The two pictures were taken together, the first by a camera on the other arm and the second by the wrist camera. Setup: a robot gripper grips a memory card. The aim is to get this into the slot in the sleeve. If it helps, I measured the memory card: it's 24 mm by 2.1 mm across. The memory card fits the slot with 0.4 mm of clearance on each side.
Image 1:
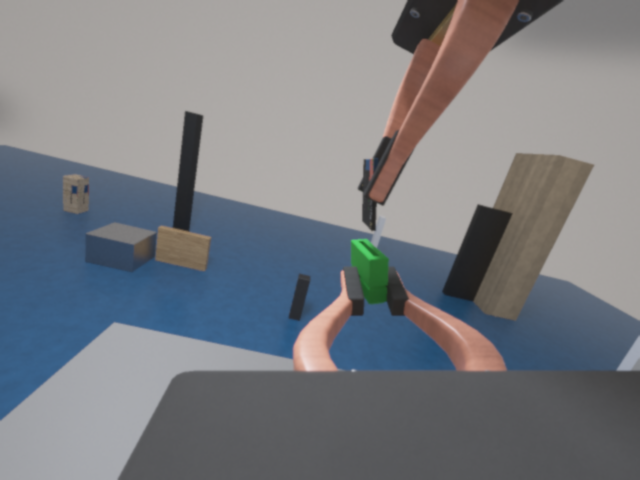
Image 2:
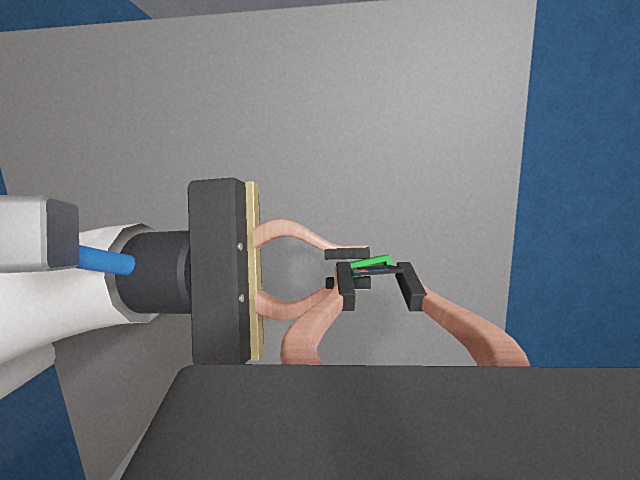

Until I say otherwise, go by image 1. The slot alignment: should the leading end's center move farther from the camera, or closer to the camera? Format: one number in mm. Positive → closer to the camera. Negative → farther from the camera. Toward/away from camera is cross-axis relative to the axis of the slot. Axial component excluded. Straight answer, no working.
-0.1
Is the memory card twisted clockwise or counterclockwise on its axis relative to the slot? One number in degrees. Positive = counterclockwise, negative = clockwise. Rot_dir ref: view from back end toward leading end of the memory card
-8
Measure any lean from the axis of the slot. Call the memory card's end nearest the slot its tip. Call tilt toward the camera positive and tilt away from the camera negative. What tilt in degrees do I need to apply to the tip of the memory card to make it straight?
-3°
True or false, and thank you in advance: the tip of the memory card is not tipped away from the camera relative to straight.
True
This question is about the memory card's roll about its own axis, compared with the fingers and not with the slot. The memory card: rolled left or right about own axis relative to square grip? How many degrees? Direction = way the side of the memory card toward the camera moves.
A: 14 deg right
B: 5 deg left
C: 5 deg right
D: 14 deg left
C
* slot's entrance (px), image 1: (368, 248)
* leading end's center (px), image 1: (368, 225)
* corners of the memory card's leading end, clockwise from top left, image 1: (361, 221), (365, 221), (375, 231), (371, 231)
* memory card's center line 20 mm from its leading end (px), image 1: (369, 184)
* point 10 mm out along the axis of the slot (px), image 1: (368, 229)
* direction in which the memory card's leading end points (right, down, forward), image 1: [0.01, 0.97, 0.25]
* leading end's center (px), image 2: (368, 268)
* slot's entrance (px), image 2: (367, 267)
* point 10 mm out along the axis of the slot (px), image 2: (368, 268)
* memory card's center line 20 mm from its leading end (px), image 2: (374, 270)
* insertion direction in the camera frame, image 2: [0.06, 0.04, 1.00]
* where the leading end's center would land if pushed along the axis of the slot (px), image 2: (367, 266)
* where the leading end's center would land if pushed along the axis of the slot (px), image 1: (367, 248)
